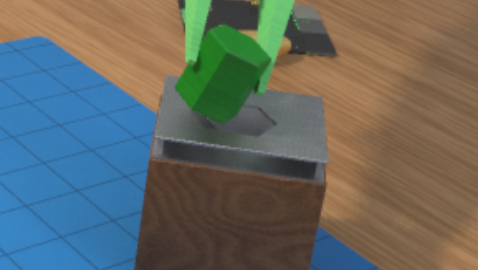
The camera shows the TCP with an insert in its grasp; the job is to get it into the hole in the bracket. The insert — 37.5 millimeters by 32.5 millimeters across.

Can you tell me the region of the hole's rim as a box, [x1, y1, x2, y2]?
[204, 102, 274, 136]
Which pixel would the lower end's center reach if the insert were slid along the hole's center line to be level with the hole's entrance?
(202,113)
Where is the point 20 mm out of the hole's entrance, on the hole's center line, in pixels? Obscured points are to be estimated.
(245,84)
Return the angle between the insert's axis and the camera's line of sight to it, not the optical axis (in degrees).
67
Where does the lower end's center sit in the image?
(204,103)
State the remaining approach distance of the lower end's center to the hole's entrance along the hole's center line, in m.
0.0064 m
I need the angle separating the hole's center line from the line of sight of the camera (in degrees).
63
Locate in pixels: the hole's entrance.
(239,118)
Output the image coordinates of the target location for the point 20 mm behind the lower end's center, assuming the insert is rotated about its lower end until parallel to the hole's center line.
(209,68)
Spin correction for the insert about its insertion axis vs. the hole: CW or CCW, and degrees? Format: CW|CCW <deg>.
CW 7
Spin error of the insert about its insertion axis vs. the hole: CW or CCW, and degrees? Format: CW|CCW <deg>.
CCW 7
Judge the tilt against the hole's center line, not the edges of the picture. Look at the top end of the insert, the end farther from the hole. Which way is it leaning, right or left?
Right
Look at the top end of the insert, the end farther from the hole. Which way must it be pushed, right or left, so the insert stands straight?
Left
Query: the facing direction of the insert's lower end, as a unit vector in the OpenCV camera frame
[-0.46, 0.79, 0.41]
